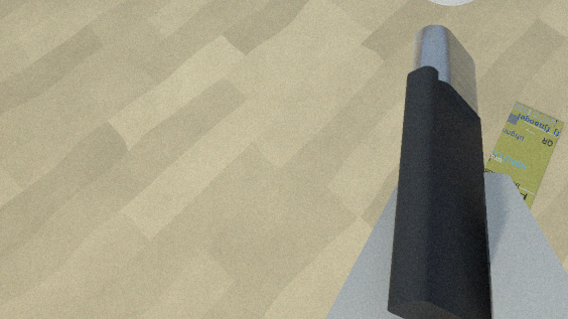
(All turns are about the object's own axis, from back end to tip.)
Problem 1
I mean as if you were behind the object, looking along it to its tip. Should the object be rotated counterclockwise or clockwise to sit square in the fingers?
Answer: clockwise
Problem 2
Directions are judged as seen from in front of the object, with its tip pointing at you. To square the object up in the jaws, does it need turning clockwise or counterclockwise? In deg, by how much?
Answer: counterclockwise, 30.6°
